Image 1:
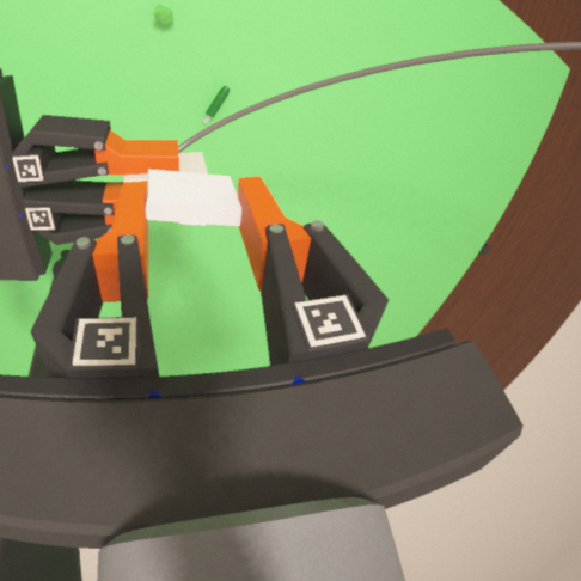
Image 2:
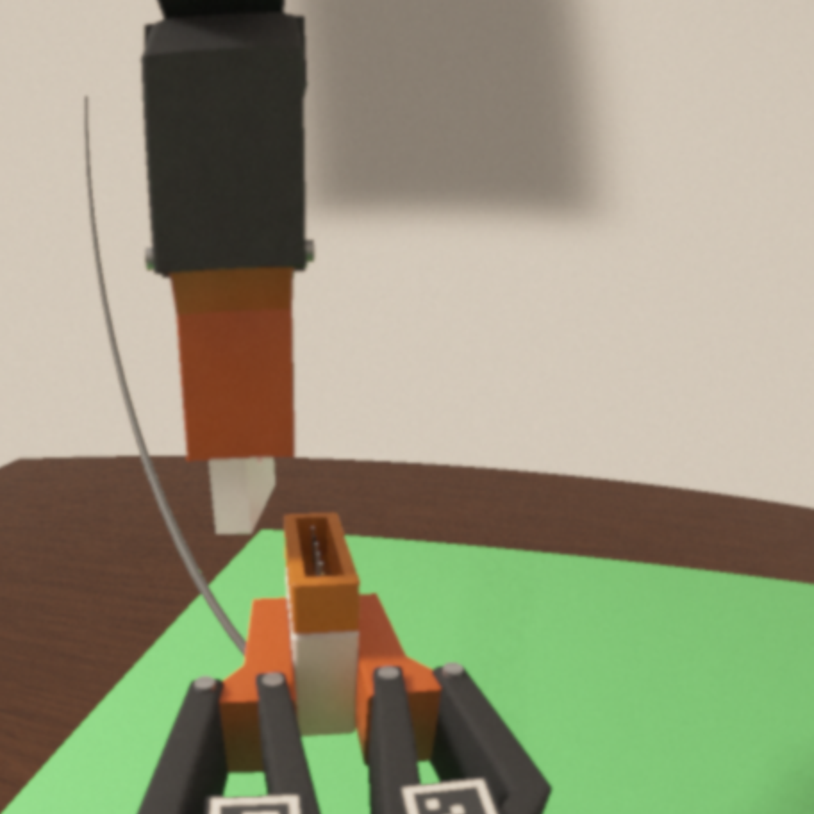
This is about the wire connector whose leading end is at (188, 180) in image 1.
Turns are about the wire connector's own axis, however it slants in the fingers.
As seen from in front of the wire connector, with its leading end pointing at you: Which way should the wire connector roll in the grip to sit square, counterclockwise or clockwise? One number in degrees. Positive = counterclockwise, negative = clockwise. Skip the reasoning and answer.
-9.7
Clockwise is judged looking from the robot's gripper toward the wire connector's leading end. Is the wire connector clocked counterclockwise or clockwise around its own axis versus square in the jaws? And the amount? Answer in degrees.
Clockwise, 9.7°
